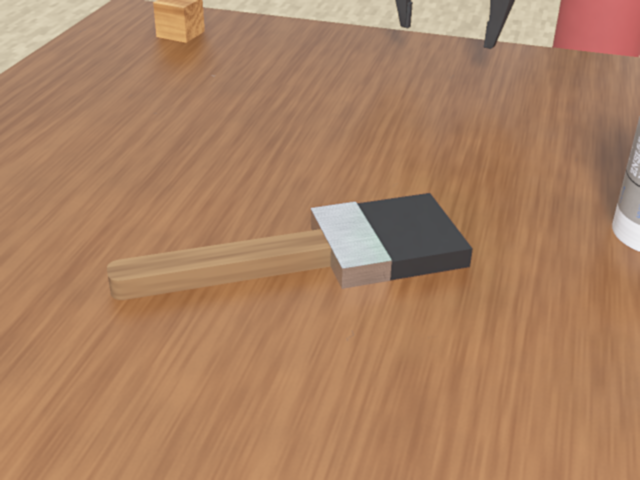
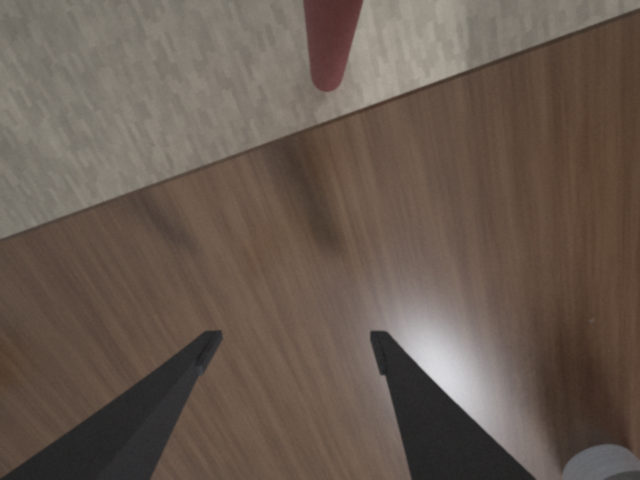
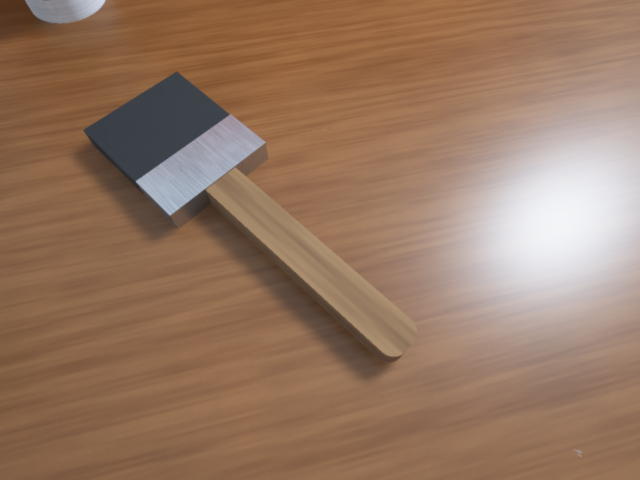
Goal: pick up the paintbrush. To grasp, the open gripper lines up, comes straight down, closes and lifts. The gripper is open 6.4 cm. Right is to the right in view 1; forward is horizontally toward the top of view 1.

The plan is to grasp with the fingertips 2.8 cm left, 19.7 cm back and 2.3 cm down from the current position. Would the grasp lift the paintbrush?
No.
